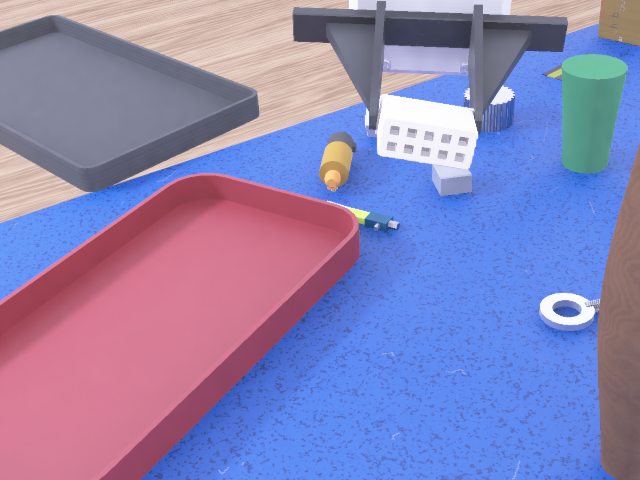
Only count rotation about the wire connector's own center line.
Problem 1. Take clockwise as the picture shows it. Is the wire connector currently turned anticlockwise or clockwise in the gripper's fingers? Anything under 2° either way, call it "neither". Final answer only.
clockwise
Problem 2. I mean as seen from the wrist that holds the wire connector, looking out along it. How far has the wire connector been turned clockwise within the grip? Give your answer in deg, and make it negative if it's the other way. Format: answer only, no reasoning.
-7.9
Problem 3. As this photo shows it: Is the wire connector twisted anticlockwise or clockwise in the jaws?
clockwise
